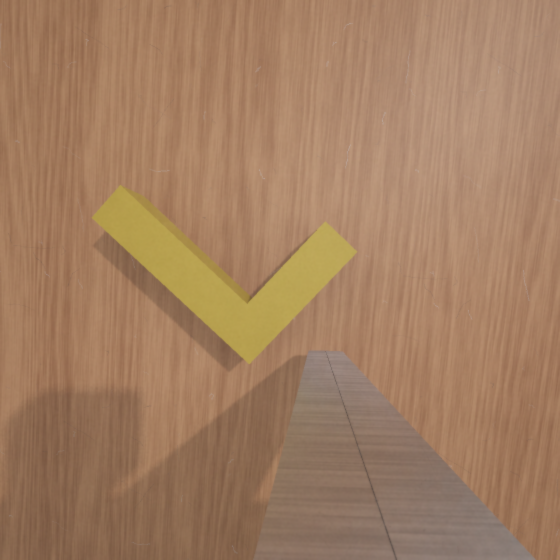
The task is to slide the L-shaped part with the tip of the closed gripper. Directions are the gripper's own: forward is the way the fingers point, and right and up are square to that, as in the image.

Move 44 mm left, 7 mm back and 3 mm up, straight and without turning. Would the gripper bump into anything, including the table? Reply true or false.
true

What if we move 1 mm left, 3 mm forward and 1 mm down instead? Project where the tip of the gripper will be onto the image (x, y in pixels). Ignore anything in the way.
(322, 353)

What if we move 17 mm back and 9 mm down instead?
(329, 398)
